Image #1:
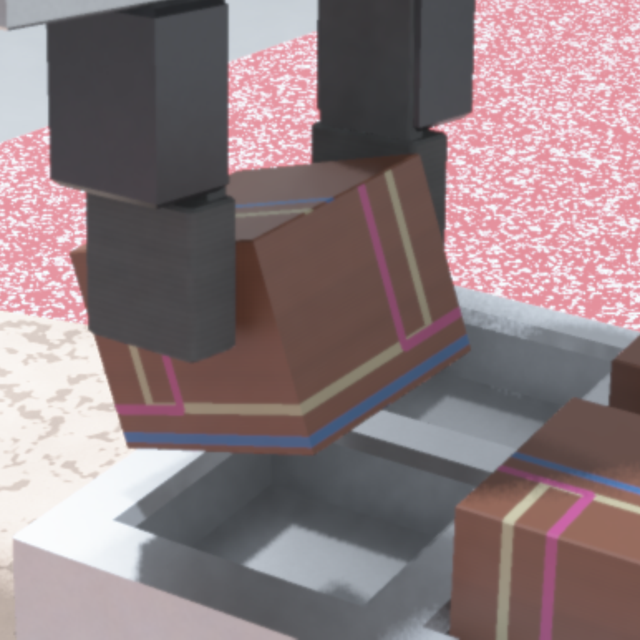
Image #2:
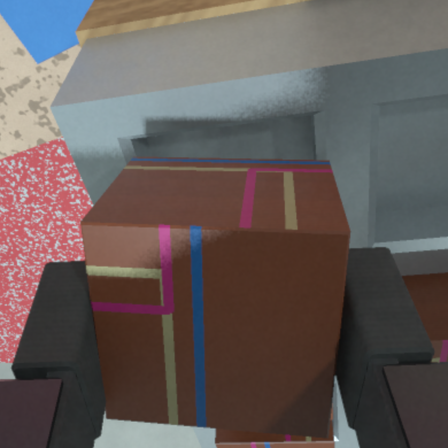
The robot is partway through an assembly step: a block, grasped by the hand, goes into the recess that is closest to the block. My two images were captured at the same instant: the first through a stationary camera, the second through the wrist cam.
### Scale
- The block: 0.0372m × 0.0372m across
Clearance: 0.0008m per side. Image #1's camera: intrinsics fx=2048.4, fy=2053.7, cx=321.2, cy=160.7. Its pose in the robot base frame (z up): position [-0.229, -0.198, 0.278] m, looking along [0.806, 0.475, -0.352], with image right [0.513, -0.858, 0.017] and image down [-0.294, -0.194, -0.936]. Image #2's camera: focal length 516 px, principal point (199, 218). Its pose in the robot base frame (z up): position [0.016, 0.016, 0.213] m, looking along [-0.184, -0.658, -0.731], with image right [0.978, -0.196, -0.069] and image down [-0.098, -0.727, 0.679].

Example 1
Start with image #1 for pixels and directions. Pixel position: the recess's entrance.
(312, 497)
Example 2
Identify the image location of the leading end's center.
(300, 400)
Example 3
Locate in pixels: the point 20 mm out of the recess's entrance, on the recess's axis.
(314, 376)
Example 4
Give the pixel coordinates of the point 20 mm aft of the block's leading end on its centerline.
(264, 273)
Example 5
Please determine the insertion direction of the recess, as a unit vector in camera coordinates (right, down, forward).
[-0.02, 0.94, 0.35]
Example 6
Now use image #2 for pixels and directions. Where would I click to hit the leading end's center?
(229, 244)
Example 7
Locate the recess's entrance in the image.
(233, 203)
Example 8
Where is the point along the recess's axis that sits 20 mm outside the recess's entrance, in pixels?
(230, 268)
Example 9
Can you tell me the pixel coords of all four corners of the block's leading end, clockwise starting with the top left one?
(133, 156), (329, 159), (315, 325), (146, 315)
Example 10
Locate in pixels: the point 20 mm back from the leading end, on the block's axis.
(219, 298)
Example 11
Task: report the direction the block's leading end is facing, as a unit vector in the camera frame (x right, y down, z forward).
[0.13, -0.41, 0.90]
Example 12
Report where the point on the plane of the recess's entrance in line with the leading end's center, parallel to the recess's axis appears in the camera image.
(231, 195)
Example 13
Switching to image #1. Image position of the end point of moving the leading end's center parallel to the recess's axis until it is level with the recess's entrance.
(298, 493)
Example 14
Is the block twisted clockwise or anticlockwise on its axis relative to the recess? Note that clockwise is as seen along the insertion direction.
clockwise
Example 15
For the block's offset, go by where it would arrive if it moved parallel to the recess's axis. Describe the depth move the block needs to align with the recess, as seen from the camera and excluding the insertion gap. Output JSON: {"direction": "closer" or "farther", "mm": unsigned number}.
{"direction": "closer", "mm": 1}
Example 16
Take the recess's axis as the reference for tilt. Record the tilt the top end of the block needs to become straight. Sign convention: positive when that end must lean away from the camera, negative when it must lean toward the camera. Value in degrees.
-10°
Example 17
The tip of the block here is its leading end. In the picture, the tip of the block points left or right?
right
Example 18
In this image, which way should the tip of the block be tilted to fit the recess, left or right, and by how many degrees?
Left, 16 degrees
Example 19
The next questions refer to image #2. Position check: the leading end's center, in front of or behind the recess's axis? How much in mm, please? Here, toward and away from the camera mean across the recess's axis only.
2 mm in front
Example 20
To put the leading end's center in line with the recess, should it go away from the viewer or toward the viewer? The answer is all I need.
away
